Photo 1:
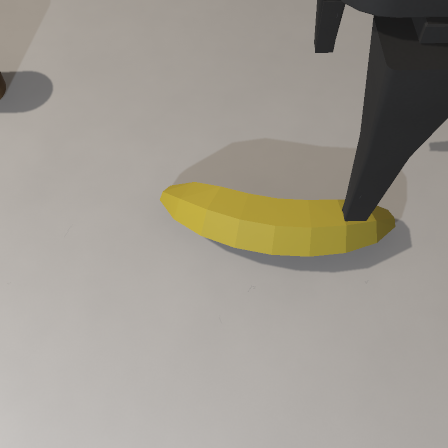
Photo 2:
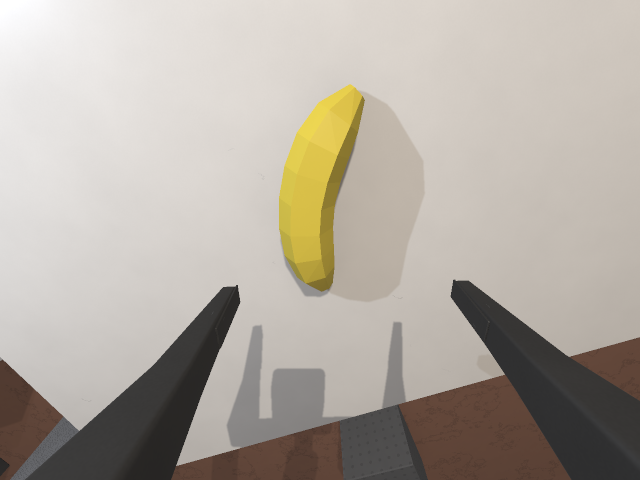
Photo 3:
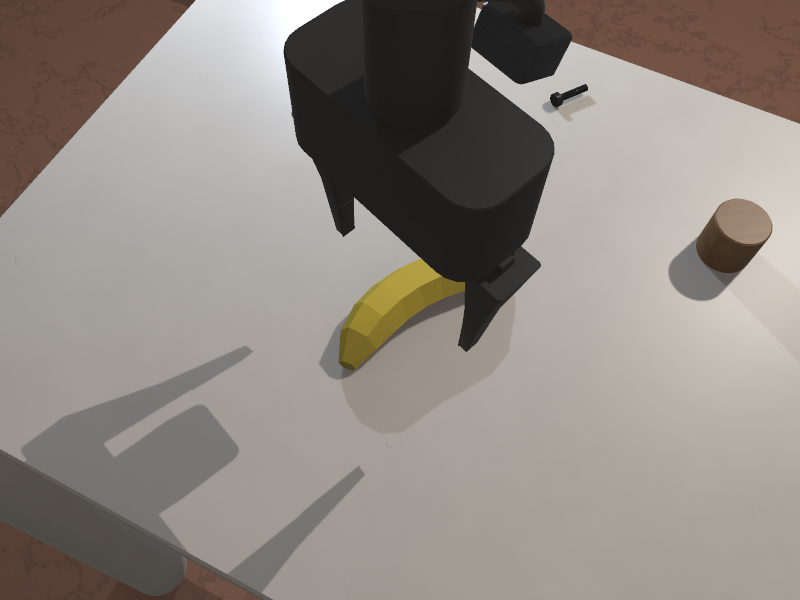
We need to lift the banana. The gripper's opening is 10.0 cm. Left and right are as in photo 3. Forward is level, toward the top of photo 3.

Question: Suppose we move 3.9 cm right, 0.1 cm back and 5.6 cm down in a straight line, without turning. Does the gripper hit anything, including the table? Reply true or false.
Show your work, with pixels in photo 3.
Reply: Path of the gripper's tip: (404, 284) to (460, 327)
Height above the table: 7.8 cm to 2.2 cm
After 5.7 cm, a finger hits the banana at (404, 268).
Answer: true
